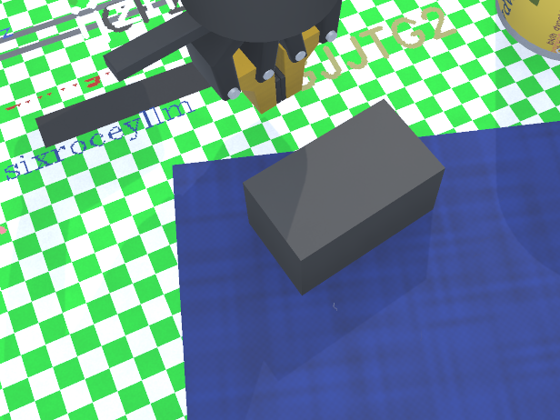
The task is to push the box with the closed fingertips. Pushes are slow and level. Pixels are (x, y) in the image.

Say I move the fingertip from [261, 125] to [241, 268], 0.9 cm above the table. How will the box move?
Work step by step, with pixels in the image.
In the image, it goes mostly down.
The center of mass is at [343, 196]. Projected to the push's height, it's at [342, 206].
The push's line passes left of the center of mass.
Pushing down, left of the center of mass, turns it counterclockwise.
Answer: It slides, and turns counterclockwise by about 35° (seen from above).
